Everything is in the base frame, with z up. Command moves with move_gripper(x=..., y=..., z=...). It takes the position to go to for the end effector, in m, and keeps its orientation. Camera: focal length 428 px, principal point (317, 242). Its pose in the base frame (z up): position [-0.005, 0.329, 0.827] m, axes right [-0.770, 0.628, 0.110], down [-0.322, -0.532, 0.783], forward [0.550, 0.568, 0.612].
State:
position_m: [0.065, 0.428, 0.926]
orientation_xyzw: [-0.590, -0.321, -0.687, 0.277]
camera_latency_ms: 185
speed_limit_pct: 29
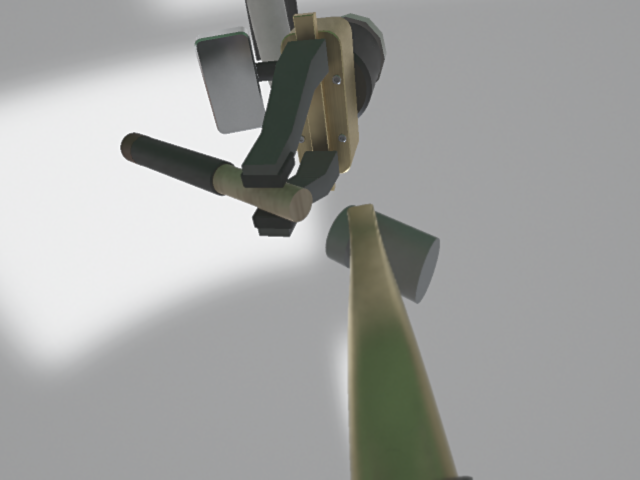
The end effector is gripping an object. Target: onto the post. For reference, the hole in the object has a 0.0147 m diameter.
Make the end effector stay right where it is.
move_gripper(x=0.065, y=0.428, z=0.926)
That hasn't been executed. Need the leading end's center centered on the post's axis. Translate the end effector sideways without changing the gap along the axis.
move_gripper(x=0.065, y=0.428, z=0.920)
